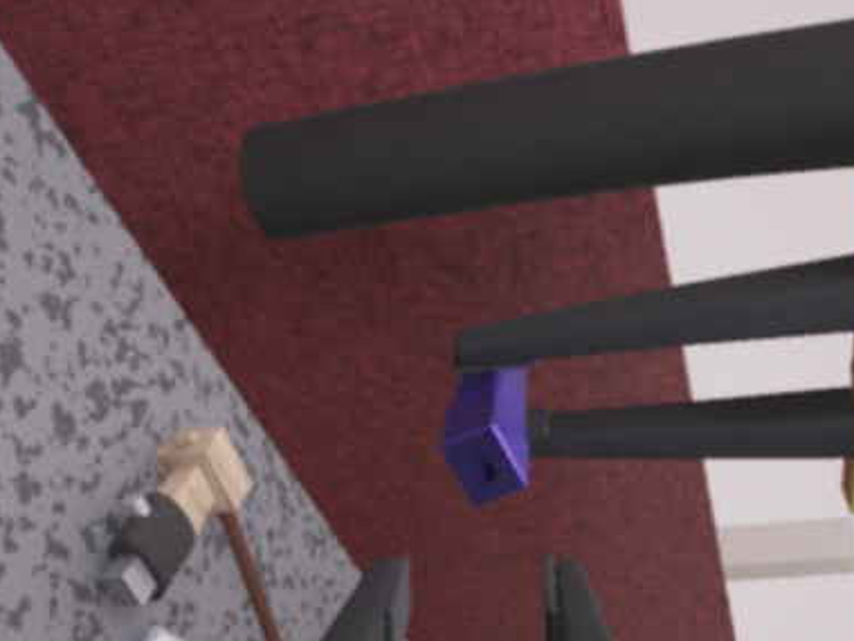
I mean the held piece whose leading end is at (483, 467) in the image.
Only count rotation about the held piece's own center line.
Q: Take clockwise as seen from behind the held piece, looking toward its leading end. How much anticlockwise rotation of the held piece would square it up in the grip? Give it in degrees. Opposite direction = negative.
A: 18

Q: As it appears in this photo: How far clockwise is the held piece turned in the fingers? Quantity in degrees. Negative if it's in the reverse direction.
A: -18

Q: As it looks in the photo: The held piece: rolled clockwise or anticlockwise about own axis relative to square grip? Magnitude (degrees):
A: anticlockwise, 18°
